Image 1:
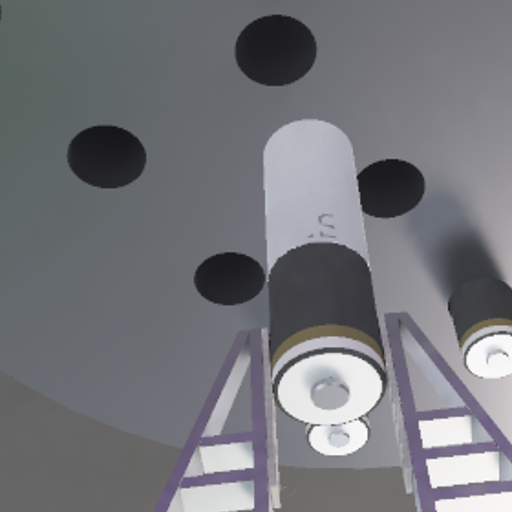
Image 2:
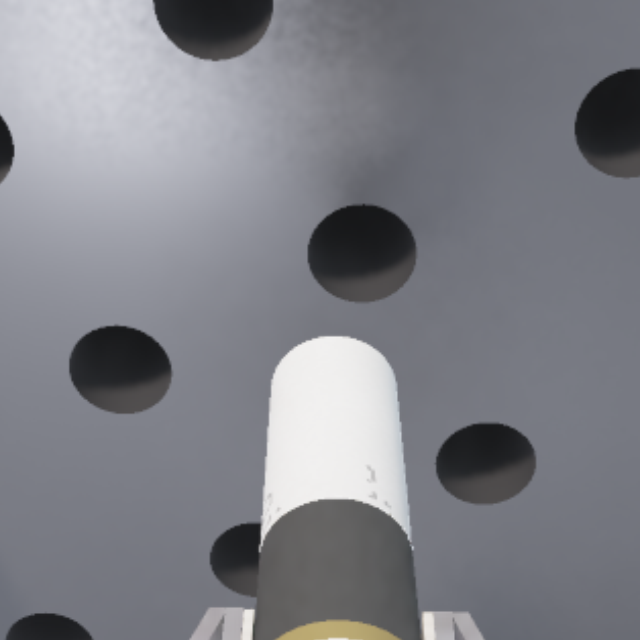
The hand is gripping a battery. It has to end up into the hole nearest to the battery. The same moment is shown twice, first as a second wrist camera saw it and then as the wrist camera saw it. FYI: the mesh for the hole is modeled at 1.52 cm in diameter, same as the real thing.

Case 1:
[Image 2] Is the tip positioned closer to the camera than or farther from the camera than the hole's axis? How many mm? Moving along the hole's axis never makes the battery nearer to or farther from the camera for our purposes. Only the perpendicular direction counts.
Farther, 0.4 mm
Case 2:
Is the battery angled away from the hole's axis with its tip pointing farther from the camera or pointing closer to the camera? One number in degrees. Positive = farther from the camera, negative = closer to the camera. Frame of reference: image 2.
0
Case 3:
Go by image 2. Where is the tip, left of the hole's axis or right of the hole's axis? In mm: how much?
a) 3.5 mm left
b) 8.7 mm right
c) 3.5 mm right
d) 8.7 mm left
a
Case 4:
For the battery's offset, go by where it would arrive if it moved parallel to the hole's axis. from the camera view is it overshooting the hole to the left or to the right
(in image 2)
to the left
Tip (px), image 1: x=308, y=155
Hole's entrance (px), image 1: x=275, y=51
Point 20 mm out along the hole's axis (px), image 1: x=281, y=110
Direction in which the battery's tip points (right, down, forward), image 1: [-0.07, -0.60, 0.80]
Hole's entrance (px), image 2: x=362, y=254
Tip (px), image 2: x=333, y=388
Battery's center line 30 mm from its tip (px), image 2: x=336, y=560
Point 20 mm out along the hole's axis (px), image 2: x=363, y=324
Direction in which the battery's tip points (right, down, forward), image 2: [0.01, -0.47, 0.88]
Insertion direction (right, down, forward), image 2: [0.03, -0.47, 0.88]
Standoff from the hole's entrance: 34.3 mm
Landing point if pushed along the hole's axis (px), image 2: x=336, y=257
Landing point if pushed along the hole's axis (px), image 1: x=294, y=47
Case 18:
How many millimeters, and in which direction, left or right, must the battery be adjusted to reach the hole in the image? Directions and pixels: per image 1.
3.5 mm, left
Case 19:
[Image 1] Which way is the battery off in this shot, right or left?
It's off to the right.
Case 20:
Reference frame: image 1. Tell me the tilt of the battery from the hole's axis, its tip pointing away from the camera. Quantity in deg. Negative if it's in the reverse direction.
0
